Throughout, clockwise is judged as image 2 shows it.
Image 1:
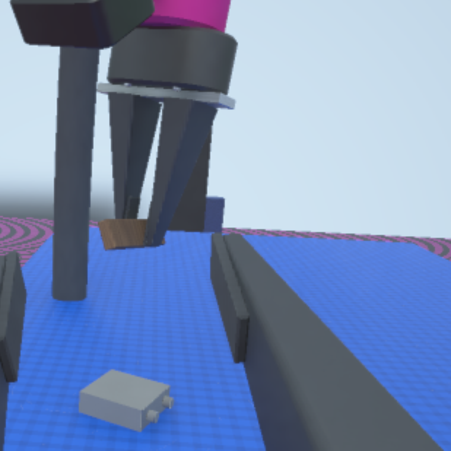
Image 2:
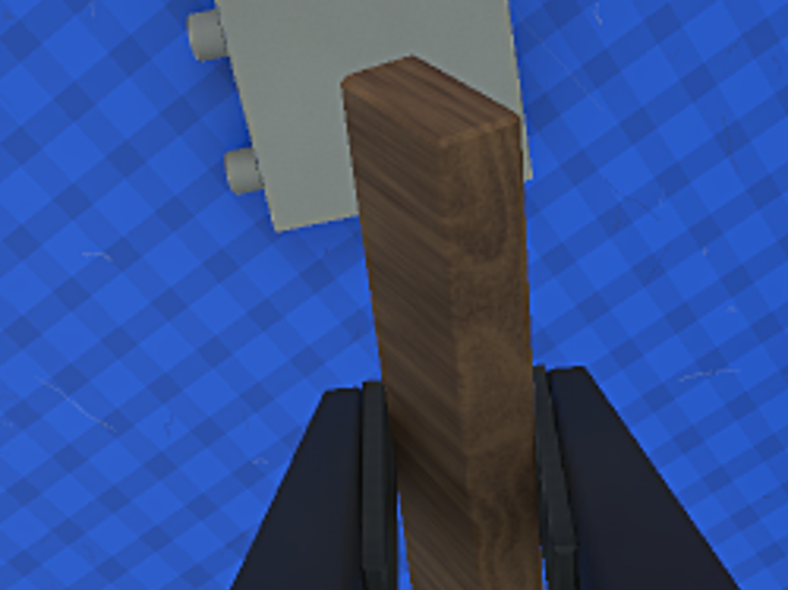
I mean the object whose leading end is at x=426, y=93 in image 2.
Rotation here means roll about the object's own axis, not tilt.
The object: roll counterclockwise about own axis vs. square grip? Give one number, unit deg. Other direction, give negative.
29
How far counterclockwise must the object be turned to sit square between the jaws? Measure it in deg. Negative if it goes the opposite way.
-29
